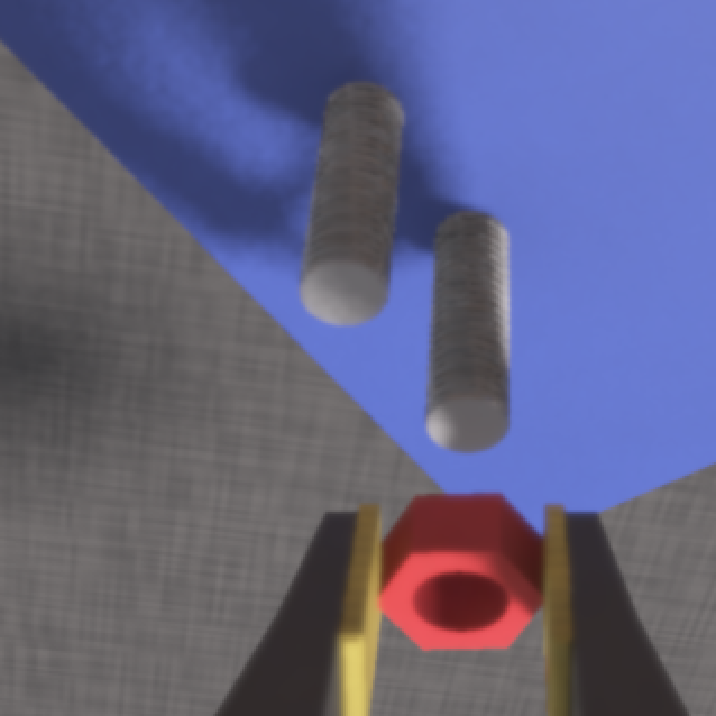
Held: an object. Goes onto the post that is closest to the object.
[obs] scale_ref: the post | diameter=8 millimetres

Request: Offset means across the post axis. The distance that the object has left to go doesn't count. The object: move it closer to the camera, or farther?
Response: Closer

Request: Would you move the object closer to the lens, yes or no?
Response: Yes

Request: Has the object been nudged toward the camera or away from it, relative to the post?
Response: Away from it
